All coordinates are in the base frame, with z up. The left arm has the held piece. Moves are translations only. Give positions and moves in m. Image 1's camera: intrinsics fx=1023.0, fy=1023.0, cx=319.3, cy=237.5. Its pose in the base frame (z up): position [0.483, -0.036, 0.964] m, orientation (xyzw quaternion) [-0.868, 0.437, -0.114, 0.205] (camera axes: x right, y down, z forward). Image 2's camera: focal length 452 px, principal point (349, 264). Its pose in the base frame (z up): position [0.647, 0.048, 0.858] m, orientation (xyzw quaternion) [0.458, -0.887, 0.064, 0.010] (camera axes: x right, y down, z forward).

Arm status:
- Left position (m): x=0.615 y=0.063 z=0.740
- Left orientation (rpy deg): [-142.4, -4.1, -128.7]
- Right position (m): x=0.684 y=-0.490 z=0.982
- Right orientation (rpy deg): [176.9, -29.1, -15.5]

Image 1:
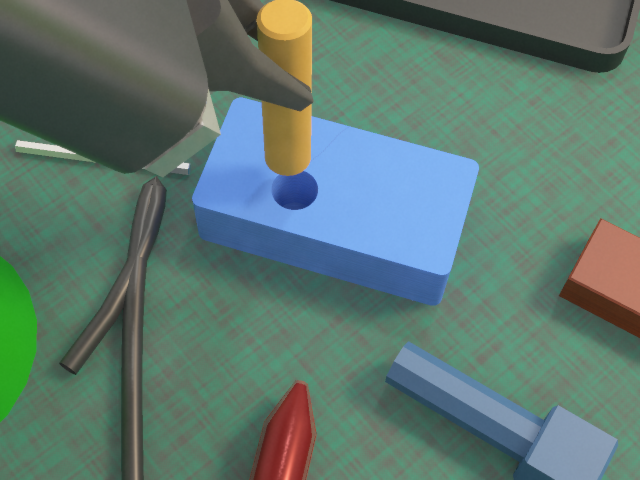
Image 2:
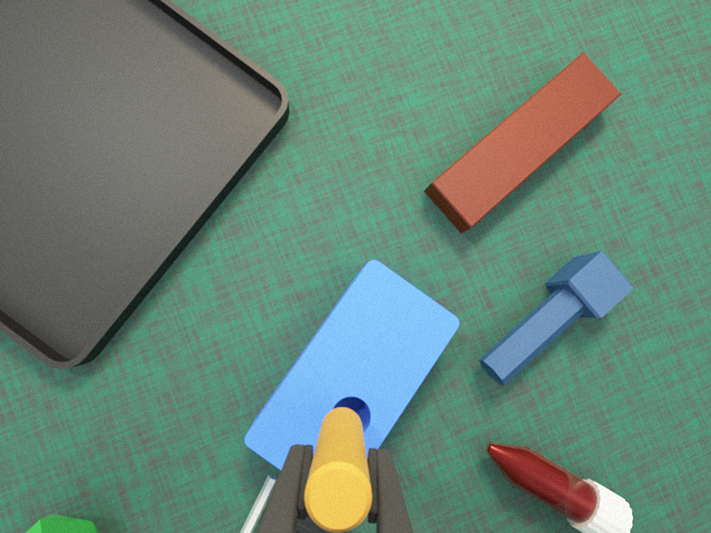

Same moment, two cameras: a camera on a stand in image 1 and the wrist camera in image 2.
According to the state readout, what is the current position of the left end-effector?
x=0.615 y=0.063 z=0.740

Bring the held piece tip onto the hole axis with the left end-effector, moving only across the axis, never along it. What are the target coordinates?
x=0.613 y=0.059 z=0.740
